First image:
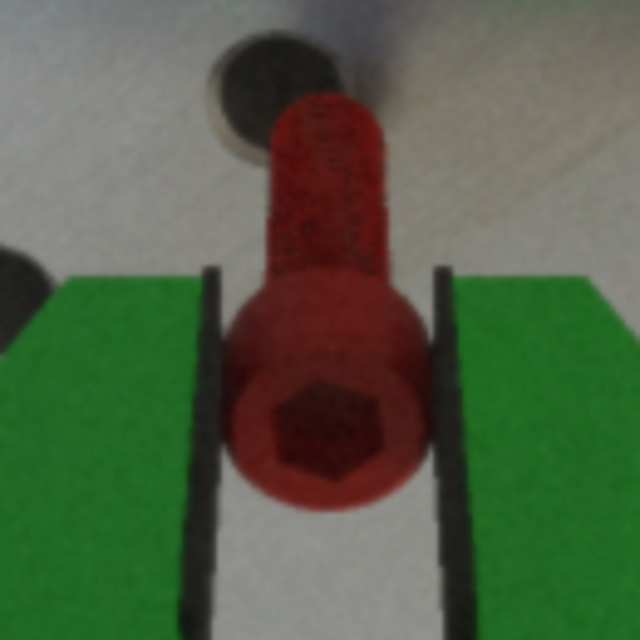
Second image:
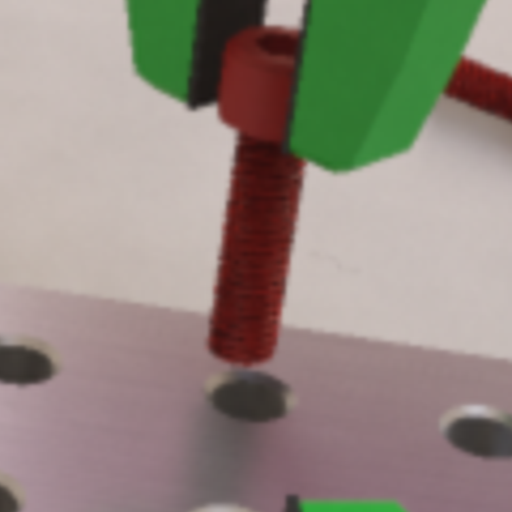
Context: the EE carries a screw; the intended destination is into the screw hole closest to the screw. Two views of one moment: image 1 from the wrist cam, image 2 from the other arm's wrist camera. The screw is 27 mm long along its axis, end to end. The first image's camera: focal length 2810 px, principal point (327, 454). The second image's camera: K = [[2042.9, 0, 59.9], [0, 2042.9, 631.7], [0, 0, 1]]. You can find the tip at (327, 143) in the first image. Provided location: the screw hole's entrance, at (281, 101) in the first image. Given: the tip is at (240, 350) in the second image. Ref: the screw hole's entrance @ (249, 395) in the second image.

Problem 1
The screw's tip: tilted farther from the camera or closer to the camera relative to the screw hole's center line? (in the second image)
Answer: closer
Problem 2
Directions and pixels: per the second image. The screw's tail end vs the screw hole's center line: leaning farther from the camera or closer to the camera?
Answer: farther
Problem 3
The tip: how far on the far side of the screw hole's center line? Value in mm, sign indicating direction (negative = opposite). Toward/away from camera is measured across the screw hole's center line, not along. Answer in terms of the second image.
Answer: 2
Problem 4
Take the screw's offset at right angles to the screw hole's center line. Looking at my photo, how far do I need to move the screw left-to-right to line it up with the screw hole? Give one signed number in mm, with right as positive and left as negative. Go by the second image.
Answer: +1 mm
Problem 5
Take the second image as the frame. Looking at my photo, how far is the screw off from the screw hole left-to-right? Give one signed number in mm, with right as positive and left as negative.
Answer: -1 mm
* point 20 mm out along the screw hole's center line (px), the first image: (253, 285)
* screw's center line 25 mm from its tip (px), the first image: (327, 411)
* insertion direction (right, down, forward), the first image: [0.05, -0.52, 0.85]
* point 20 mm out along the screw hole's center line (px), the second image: (287, 181)
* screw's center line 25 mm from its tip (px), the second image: (284, 64)
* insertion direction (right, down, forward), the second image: [-0.09, 0.76, 0.64]
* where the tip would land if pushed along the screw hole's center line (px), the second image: (235, 378)
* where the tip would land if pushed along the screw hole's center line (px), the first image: (330, 119)
